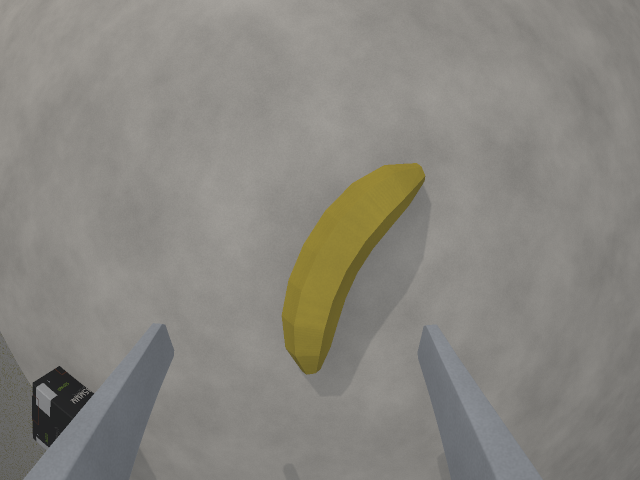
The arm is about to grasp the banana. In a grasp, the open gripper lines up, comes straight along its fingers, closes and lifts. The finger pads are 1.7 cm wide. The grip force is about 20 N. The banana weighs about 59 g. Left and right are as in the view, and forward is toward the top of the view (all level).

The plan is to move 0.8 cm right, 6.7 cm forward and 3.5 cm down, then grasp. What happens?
The fingers miss it, and close on air.

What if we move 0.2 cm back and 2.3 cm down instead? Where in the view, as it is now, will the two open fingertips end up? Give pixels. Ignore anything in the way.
(191, 324) and (404, 324)

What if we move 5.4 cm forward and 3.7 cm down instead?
(196, 200) and (400, 197)

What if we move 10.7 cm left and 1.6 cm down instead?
(29, 304) and (162, 320)

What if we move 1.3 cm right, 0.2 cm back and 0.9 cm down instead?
(209, 336) and (443, 333)
